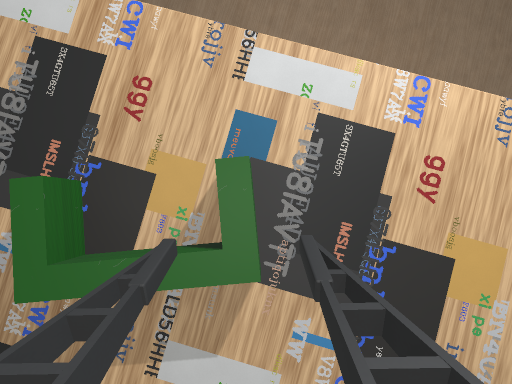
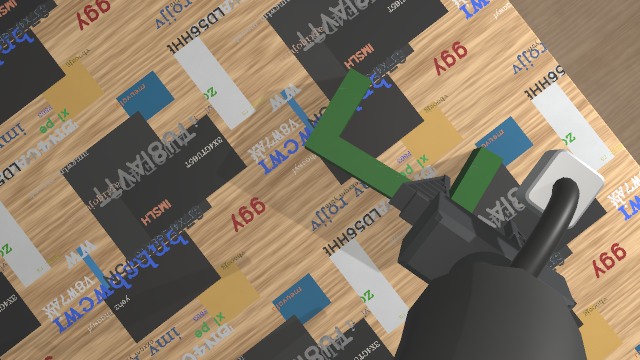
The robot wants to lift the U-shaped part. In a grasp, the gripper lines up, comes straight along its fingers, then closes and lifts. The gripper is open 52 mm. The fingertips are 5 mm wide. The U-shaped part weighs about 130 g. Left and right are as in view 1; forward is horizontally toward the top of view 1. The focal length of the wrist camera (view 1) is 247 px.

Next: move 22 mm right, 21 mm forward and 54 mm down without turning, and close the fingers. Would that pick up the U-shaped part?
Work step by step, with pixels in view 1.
Open fingertips: (238, 199) and (319, 197)
Their height above the table: 11 mm
Way in: a finger hits the U-shaped part at (234, 217).
Answer: No
